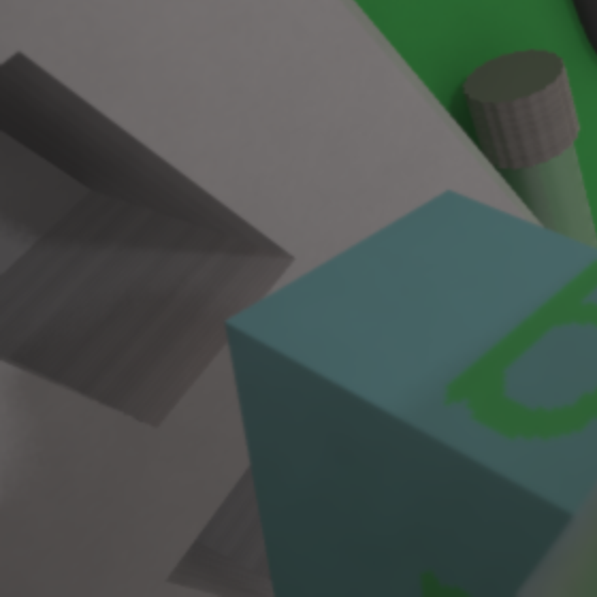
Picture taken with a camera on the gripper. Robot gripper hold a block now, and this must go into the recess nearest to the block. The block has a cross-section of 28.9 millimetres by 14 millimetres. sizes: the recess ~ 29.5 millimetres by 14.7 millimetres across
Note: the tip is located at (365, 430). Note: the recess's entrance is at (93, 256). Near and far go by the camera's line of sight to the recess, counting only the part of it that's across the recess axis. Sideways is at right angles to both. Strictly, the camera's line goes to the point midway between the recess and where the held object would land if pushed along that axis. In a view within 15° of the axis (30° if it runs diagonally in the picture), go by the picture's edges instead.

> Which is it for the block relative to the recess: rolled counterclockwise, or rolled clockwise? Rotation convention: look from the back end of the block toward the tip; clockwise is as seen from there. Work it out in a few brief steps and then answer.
Across its tip, its midline runs from (265, 512) to (446, 364)
Matched to the recess, that would run from (286, 539) to (434, 336)
So it's rolled about 29° clockwise
Answer: clockwise
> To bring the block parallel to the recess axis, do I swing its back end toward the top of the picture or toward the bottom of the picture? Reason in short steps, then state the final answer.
Tip at (365, 430)
10 mm back along its center line: (481, 496)
If it were straight, that would be at (486, 480)
The difference has a component of 16.7 px toward the bottom of the picture
At about 20.73 px/mm, that's 16.7 / 20.73 = 0.8 mm
Its back end leans asin(0.8 / 10) = 5° that way, so its tip points toward the top of the picture
Answer: up
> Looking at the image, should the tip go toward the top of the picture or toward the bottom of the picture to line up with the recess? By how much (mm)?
up, 3.4 mm
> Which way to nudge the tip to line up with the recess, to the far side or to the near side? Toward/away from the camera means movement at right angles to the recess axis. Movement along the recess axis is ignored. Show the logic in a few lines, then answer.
Tip at (365, 430), recess at (93, 256)
Gap along the axis ≈ 25.3 mm
Pushed straight in, it lands at (121, 327)
Its miss has a component of 70.1 px to the far side
Scale that way ≈ 12.51 px/mm
Offset = 70.1 / 12.51 = 5.6 mm
Answer: near side
